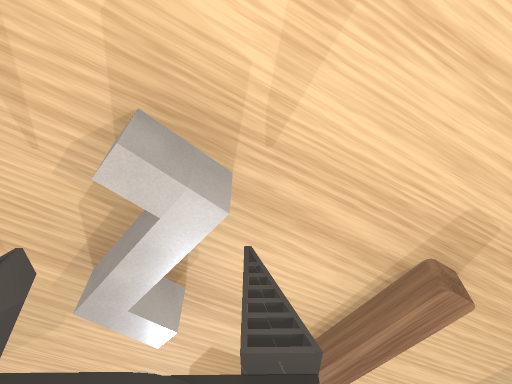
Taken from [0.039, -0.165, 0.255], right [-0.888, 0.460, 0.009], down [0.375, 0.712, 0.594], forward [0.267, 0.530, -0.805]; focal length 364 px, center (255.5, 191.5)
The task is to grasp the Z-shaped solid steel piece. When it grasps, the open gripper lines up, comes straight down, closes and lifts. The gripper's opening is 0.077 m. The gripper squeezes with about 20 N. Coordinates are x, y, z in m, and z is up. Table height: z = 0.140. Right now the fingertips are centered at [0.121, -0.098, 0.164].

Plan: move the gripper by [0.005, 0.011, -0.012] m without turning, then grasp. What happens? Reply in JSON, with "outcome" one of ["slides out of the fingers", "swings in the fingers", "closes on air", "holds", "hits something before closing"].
{"outcome": "holds"}

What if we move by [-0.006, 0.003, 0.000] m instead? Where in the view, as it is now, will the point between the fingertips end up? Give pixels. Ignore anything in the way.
[154, 260]

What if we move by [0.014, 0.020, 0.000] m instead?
[141, 302]
